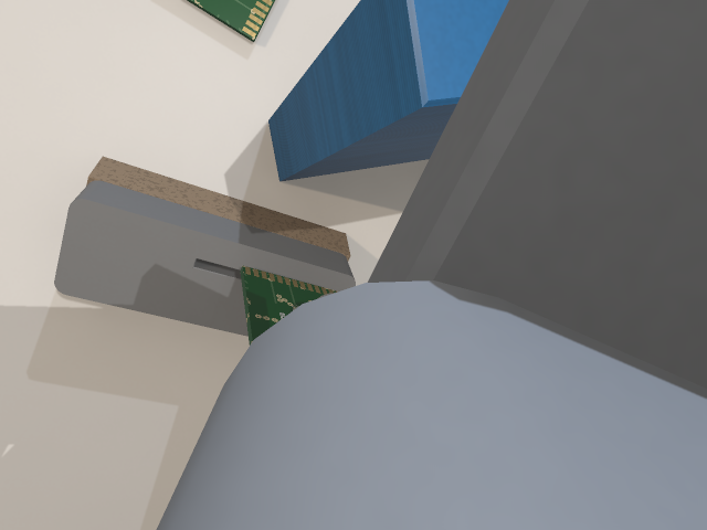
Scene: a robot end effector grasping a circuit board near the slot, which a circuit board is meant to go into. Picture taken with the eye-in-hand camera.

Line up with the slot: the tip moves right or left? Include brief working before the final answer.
Tip at [294, 282], slot at [252, 278]
Gap along the axis ≈ 1.1 mm
Pushed straight in, it lands at [293, 279]
Its miss has a component of 41.1 px right
Scale that way ≈ 4.07 px/mm
Offset = 41.1 / 4.07 = 10.1 mm
Answer: Left
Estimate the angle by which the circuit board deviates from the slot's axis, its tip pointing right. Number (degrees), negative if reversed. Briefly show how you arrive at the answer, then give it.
Tip at [294, 282]
10 mm back along its center line: [300, 303]
If it were straight, that would be at [297, 302]
The difference has a component of 3.0 px right
At about 4.33 px/mm, that's 3.0 / 4.33 = 0.7 mm
Its back end leans asin(0.7 / 10) = 4° that way, so its tip points left
Answer: -4
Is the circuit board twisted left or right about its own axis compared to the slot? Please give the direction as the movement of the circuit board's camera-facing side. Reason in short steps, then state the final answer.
Across its tip, its midline runs from [241, 267] to [342, 295]
Matched to the slot, that would run from [240, 269] to [343, 293]
So it's rolled about 2° right
Answer: Right
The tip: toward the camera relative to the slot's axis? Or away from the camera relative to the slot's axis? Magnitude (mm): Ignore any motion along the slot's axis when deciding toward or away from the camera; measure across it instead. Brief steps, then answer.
Tip at [294, 282], slot at [252, 278]
Gap along the axis ≈ 1.1 mm
Pushed straight in, it lands at [293, 279]
Its miss has a component of 5.2 px away from the camera
Scale that way ≈ 3.53 px/mm
Offset = 5.2 / 3.53 = 1.5 mm
Answer: Away, 1.5 mm
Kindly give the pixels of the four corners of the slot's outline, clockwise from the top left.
[196, 259], [306, 288], [303, 296], [193, 267]
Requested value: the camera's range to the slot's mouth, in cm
12.7 cm
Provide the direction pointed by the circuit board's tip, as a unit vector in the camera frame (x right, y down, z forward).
[-0.25, -0.47, 0.85]
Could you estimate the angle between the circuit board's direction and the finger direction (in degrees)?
18°
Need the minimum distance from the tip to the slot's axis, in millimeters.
10.2 mm
